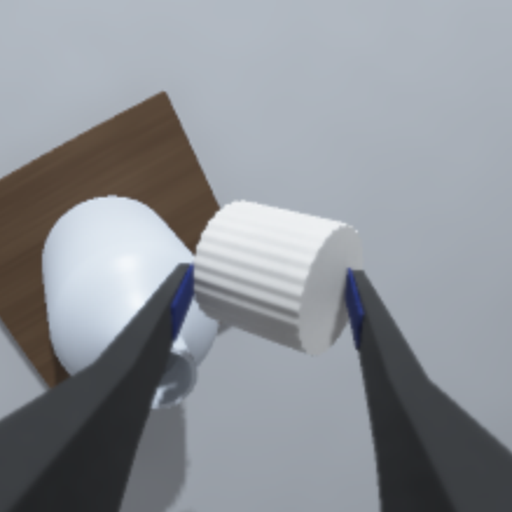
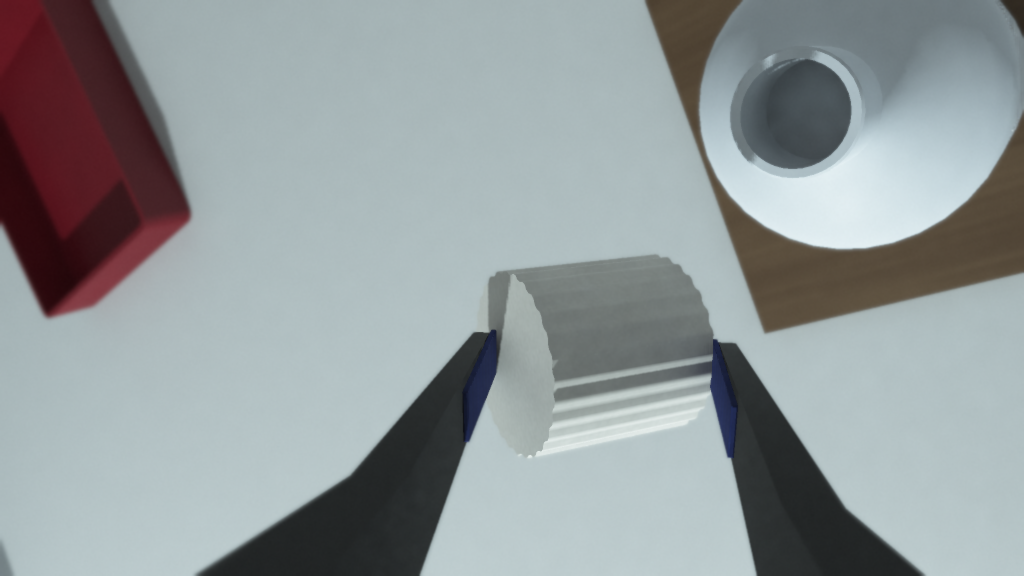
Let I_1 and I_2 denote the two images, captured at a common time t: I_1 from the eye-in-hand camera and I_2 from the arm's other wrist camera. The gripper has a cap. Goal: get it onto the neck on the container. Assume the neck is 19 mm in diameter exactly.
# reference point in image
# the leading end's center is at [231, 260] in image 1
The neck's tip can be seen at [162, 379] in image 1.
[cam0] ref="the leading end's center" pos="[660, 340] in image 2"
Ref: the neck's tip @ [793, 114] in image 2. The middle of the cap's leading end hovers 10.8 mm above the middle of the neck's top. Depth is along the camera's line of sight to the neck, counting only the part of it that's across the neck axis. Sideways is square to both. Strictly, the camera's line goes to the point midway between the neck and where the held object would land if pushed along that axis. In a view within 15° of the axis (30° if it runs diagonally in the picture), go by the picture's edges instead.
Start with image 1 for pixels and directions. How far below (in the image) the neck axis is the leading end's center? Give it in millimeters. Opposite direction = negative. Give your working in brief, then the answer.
Leading end at [231, 260], neck at [162, 379]
Gap along the axis ≈ 10.8 mm
Pushed straight on, it lands at [215, 245]
Its miss has a component of 126.4 px toward the top of the picture
Scale that way ≈ 3.72 px/mm
Offset = 126.4 / 3.72 = 34.0 mm
Answer: -34.0

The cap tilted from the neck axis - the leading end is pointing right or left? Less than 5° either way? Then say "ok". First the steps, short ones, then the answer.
Leading end at [231, 260]
20 mm back along its center line: [310, 284]
If it were straight, that would be at [268, 296]
The difference has a component of 49.8 px right
At about 4.68 px/mm, that's 49.8 / 4.68 = 10.6 mm
Its tail end leans asin(10.6 / 20) = 32° that way, so its leading end points left
Answer: Left

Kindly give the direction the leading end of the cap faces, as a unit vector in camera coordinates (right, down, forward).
[-0.77, -0.20, 0.61]

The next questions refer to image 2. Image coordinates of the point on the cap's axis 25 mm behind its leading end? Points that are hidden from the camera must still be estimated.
[513, 363]

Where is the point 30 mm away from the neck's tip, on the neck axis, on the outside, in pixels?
[723, 131]

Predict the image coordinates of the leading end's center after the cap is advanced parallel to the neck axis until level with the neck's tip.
[686, 321]
